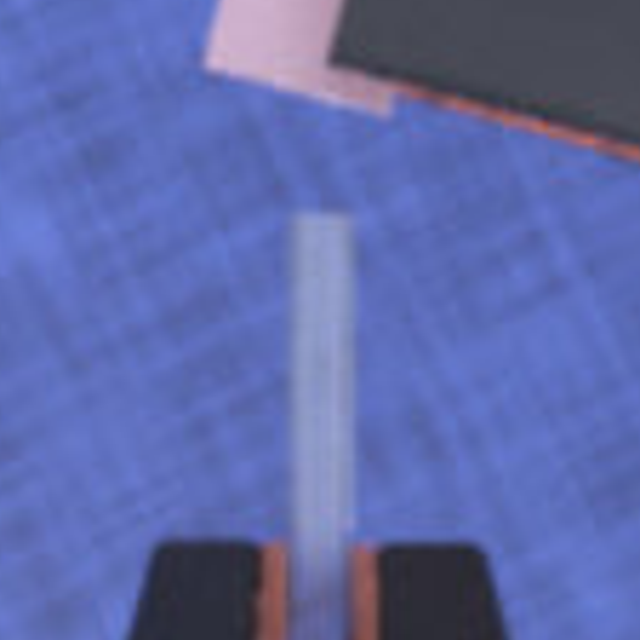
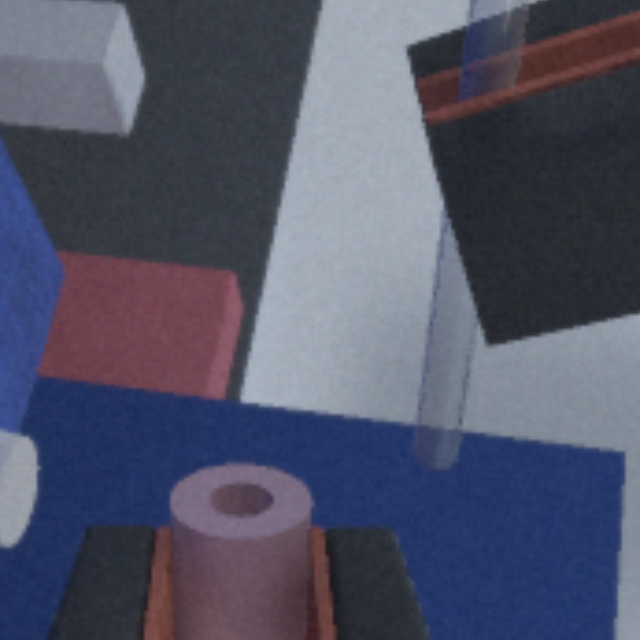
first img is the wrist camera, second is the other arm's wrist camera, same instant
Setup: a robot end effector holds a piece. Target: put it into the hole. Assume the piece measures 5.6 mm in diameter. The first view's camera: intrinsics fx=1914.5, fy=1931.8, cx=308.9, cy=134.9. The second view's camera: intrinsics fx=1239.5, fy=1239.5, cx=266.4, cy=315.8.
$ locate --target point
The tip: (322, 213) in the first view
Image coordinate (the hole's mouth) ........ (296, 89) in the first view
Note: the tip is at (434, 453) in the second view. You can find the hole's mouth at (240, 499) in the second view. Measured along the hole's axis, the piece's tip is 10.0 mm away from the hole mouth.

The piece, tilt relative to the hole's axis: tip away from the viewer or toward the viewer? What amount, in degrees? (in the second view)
away, 14°
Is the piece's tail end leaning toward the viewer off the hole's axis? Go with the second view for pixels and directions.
yes
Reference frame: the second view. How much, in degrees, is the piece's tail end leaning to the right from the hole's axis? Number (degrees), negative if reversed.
1
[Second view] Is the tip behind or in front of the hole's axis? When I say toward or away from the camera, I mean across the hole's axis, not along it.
in front
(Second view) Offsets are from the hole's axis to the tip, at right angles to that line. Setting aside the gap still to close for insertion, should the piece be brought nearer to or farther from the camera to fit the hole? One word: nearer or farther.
farther
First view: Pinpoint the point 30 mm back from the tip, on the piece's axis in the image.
(319, 570)
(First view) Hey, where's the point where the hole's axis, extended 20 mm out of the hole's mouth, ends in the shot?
(245, 289)
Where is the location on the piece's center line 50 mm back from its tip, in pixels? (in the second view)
(486, 90)
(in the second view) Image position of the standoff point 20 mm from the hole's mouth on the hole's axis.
(242, 362)
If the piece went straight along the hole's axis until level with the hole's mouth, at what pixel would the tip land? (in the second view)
(429, 522)
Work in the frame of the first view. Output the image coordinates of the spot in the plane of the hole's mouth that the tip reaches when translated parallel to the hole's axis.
(352, 97)
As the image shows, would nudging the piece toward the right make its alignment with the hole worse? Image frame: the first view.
Yes
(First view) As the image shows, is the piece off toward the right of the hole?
Yes
